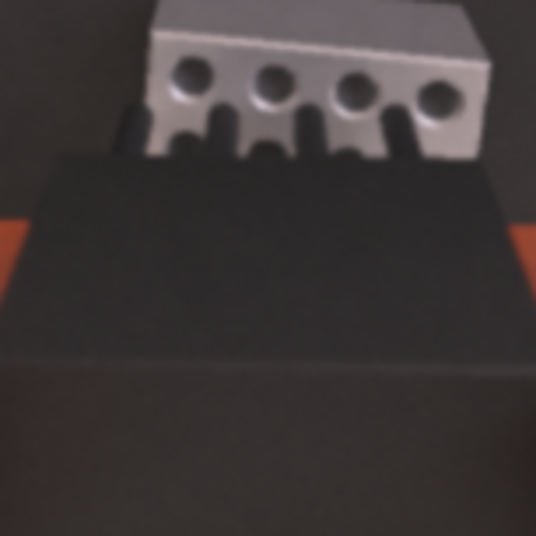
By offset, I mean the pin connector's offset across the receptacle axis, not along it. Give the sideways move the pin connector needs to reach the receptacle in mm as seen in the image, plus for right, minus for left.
+4 mm
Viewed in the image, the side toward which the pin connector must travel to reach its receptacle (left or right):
Right
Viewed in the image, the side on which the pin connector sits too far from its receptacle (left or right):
Left
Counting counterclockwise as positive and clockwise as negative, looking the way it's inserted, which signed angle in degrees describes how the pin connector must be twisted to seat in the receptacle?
-6°
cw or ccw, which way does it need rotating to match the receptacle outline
cw
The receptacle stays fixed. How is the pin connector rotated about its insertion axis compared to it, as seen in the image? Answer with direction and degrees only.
counterclockwise 6 degrees
